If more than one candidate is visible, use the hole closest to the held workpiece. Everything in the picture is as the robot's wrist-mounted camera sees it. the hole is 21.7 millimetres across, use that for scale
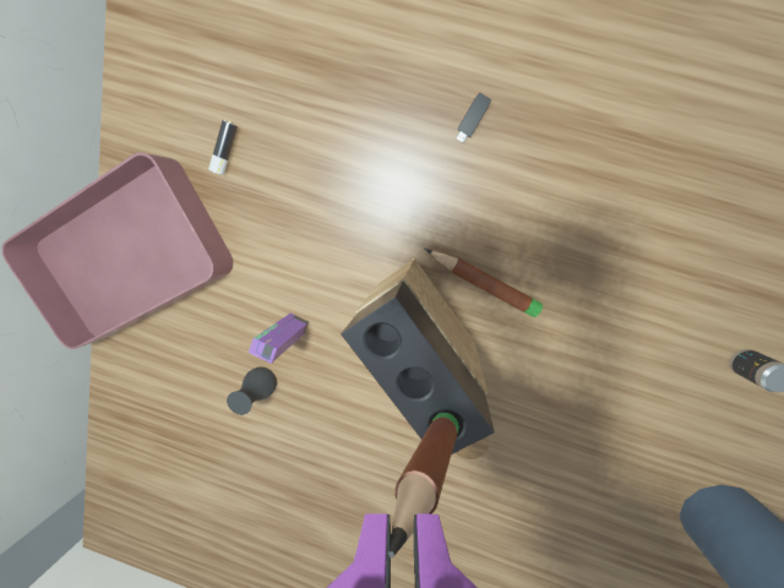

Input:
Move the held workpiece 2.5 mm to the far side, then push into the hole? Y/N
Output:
No. Tilt the held workpiece's back end 7 degrees right and 20 degrees to the far side, pivoting on its leading end. Then make that move, and guide it straight in.
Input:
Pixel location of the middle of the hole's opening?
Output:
(446, 426)
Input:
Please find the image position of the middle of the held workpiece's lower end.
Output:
(445, 425)
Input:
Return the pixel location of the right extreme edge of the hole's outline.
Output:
(463, 427)
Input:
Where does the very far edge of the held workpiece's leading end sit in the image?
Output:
(445, 437)
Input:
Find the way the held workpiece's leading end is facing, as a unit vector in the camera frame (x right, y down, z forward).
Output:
[0.26, 0.11, 0.96]
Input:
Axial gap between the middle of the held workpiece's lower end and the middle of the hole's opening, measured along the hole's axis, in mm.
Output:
2.7 mm
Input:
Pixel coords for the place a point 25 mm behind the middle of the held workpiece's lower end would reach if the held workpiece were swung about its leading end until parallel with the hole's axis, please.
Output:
(446, 452)
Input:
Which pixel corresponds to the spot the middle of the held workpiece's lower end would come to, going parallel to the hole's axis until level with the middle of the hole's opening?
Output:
(445, 422)
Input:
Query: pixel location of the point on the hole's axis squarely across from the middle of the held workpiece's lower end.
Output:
(446, 429)
